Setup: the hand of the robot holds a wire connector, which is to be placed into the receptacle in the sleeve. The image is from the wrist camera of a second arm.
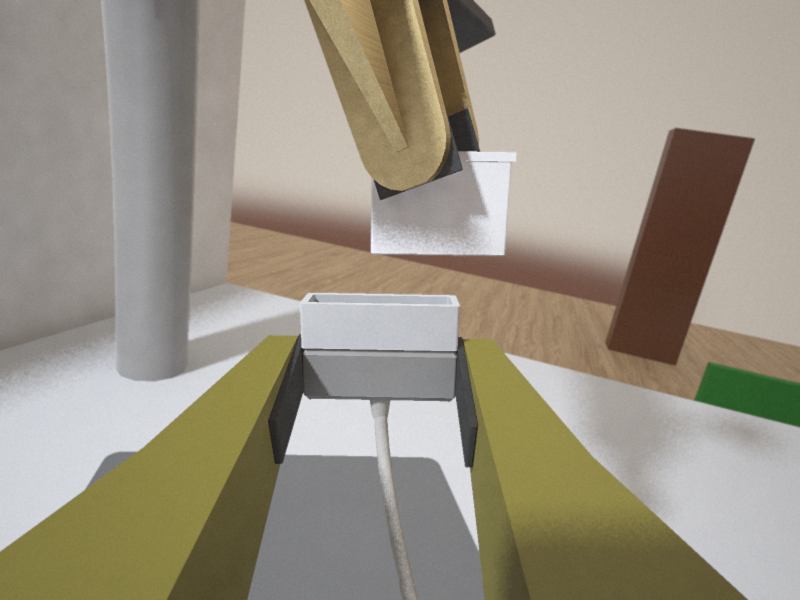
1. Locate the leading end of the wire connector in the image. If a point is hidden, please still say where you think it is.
(437, 253)
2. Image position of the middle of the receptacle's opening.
(380, 299)
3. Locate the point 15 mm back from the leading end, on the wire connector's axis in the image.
(439, 190)
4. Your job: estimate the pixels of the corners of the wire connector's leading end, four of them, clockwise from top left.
(372, 250), (499, 251), (505, 256), (371, 254)
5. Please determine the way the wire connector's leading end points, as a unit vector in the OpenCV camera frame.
[-0.02, 0.97, 0.26]
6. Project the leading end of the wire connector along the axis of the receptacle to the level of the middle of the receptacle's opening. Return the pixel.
(435, 290)
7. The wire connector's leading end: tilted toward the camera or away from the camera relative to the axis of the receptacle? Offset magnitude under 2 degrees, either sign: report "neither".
neither
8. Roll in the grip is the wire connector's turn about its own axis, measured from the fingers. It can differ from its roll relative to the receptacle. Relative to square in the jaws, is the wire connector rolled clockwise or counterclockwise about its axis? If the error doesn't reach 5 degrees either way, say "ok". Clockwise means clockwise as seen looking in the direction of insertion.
counterclockwise
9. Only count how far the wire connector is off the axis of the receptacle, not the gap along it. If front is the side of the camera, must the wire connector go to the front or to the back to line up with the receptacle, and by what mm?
To the front, 9.9 mm.
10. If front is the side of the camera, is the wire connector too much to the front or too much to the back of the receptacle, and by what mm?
Too much to the back, 9.9 mm.
